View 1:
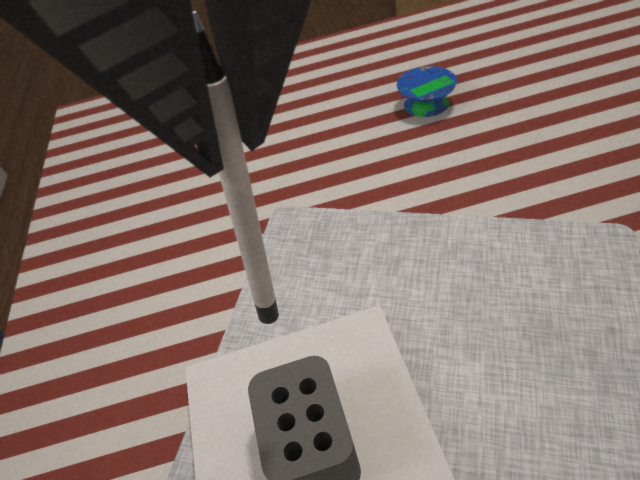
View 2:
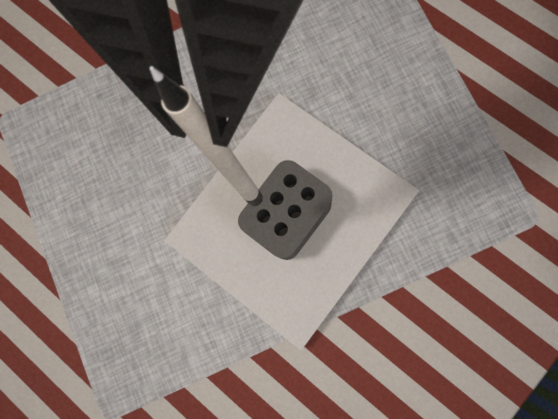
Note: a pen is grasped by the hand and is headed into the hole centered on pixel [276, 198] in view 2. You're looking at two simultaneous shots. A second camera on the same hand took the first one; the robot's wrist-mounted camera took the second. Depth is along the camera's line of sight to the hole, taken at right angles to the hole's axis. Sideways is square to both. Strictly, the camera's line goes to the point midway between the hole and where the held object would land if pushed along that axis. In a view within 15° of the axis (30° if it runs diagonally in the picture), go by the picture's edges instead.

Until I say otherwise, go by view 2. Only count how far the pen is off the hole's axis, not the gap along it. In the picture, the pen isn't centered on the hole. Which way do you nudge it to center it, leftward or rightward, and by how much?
Rightward, 3.9 mm
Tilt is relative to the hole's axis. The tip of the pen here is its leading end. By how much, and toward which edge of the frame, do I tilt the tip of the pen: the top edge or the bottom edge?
5° toward the top edge
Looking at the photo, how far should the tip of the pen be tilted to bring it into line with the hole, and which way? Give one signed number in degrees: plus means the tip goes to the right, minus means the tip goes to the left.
-3°
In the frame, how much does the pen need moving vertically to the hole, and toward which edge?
12.1 mm, toward the top edge
